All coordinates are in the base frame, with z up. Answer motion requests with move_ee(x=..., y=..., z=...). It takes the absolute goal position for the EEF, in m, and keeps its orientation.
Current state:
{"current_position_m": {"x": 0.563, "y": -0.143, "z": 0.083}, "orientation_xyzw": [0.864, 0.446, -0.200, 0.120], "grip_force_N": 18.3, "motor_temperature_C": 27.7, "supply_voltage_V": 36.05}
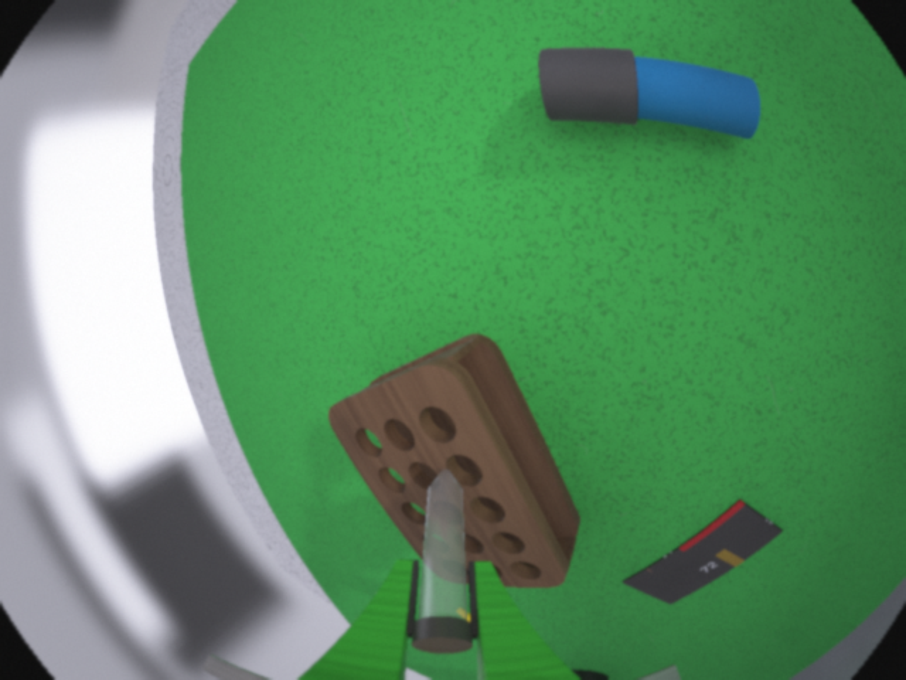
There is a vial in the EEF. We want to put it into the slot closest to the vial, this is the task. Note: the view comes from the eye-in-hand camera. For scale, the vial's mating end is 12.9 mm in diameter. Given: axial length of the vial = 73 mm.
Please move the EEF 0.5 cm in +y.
move_ee(x=0.563, y=-0.138, z=0.083)

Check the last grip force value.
18.3 N

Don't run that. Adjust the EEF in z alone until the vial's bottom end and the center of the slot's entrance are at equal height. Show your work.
Now at {"x": 0.563, "y": -0.143, "z": 0.083}
Move by {"x": 0.000, "y": 0.000, "z": -0.003}
x: 0.563 + 0.000 = 0.563
y: -0.143 + 0.000 = -0.143
z: 0.083 - 0.003 = 0.080
Answer: move_ee(x=0.563, y=-0.143, z=0.080)
